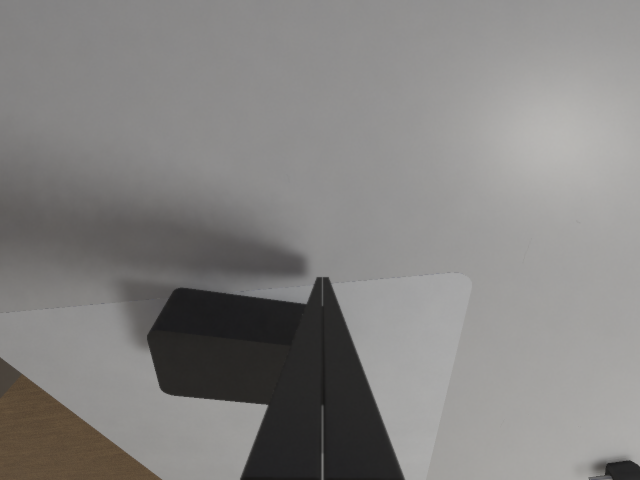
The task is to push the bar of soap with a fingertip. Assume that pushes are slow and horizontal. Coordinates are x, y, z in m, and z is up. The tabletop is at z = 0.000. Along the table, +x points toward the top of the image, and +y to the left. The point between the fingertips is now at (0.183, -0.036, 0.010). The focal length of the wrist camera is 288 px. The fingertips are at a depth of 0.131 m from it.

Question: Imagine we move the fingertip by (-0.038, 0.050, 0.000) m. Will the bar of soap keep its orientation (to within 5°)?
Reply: No
